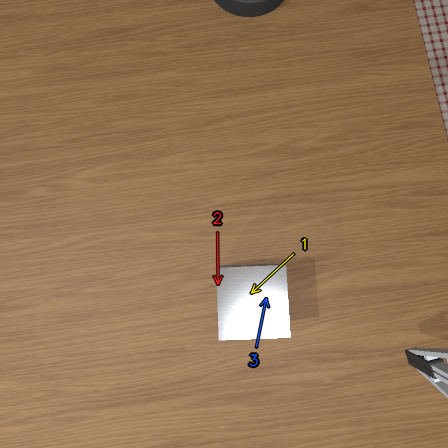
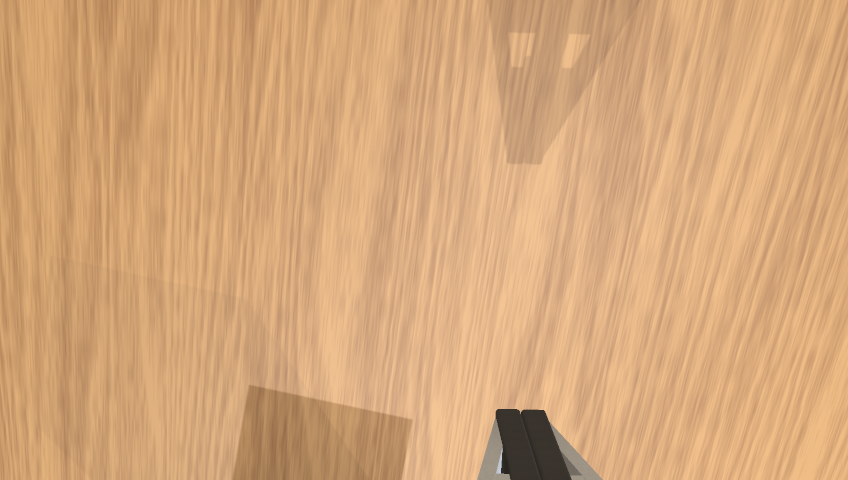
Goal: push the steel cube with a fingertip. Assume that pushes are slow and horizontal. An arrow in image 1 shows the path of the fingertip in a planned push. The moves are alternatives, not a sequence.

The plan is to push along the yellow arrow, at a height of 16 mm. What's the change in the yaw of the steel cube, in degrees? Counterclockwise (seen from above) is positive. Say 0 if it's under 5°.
12

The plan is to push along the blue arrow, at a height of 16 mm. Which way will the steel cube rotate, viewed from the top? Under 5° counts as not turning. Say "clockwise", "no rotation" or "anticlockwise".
anticlockwise
